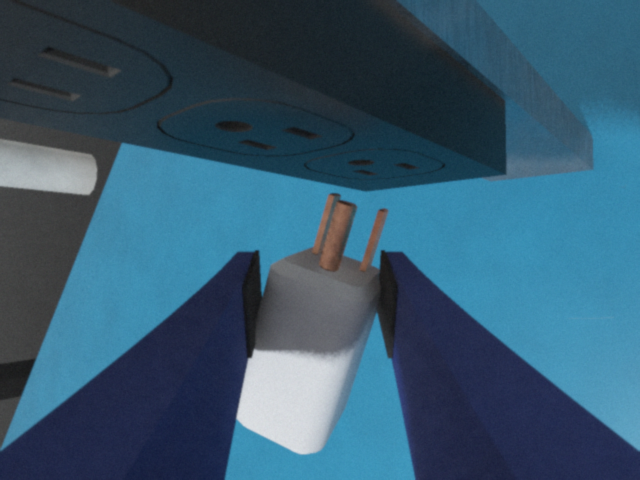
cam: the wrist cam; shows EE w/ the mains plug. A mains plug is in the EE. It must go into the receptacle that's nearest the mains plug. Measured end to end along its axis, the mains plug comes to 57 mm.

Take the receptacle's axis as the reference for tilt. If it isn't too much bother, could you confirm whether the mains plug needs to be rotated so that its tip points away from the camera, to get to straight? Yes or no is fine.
Yes

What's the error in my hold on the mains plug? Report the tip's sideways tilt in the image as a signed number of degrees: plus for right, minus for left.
17°

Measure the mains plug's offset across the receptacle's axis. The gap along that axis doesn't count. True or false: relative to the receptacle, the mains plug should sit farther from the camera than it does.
True

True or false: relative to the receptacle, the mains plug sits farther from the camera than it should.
False

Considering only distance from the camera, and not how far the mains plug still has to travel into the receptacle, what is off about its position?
It is too close to the camera

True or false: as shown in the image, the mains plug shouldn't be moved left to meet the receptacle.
True
